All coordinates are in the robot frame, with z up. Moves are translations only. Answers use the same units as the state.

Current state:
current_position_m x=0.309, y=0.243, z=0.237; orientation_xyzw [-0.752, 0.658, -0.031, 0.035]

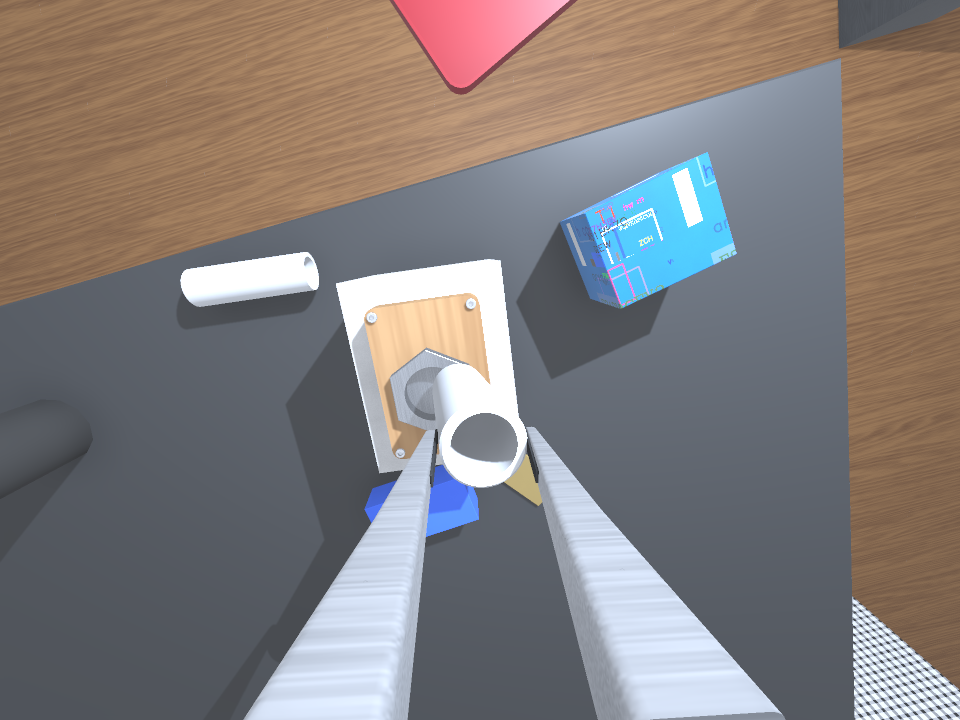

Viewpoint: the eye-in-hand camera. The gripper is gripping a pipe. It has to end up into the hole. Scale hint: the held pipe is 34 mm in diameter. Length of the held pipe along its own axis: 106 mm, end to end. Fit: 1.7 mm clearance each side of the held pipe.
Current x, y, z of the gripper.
x=0.309, y=0.243, z=0.237
